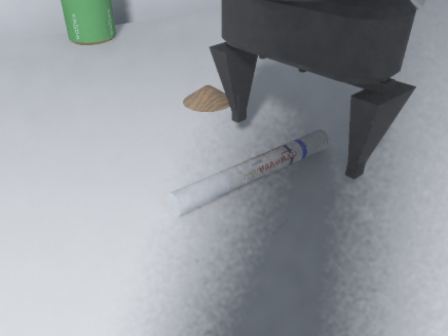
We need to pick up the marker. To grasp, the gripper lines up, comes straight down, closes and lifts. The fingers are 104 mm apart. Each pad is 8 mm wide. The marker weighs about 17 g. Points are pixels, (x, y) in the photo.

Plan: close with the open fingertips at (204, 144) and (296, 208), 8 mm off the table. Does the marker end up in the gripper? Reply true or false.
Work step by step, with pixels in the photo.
Way in: clear.
The fingers overlap it by 8 mm from their tips.
Width at the pads: 15 mm
Once gripped, the pads press on it about 5° from head-on.
Weight: about 17 g
Center of mass: (254, 169), 8 mm horizontally from the middle of where it's gripped
The pads can hold that.
Answer: true
